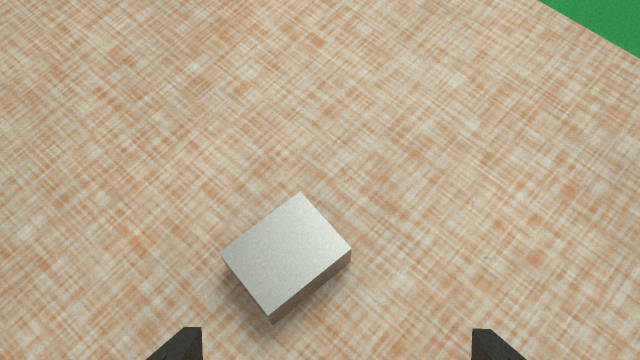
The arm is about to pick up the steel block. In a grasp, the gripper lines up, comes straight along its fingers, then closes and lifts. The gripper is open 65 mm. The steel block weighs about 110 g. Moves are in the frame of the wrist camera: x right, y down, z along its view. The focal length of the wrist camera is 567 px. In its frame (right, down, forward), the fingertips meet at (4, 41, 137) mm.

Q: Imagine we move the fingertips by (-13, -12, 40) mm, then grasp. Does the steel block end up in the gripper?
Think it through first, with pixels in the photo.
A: Open fingertips: (186, 271) and (394, 272)
Their height above the table: 22 mm
Way in: clear.
Between the pads: nothing. They close 5 mm short of it.
Answer: No

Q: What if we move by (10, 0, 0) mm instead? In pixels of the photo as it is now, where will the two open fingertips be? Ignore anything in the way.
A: (244, 347) and (514, 349)

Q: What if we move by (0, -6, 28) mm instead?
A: (222, 297) and (445, 298)
